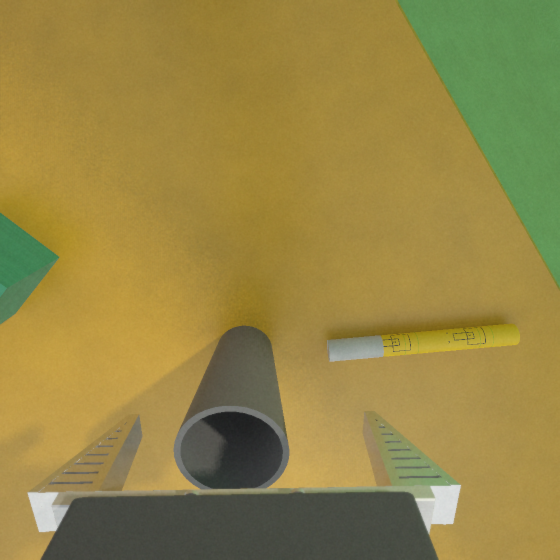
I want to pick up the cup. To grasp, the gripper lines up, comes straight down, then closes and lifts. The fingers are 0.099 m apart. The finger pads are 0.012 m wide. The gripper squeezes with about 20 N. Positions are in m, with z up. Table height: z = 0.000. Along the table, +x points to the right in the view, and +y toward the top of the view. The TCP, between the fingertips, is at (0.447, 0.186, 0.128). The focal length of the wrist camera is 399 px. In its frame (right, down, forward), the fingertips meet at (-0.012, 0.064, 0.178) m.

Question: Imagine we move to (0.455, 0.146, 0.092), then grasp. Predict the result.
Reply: A finger hits the cup on the way in.

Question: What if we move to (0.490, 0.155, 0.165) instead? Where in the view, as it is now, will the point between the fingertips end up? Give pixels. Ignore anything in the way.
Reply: (361, 552)

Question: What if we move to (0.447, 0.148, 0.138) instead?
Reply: (253, 507)

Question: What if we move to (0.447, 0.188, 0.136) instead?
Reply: (251, 433)
